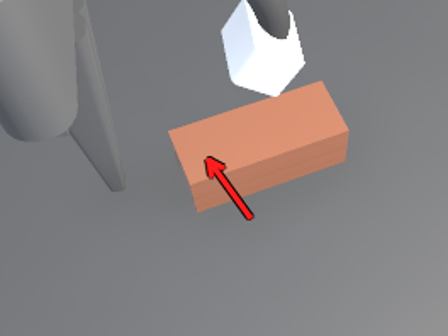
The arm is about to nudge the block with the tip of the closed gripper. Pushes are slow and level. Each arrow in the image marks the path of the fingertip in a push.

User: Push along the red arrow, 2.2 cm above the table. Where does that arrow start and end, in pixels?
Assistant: From (249, 216) to (208, 160)

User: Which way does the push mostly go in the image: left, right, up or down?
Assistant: up

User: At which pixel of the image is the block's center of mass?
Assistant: (259, 146)

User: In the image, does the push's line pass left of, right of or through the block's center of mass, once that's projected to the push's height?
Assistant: Left of it

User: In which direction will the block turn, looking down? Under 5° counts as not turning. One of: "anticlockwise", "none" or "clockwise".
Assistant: clockwise
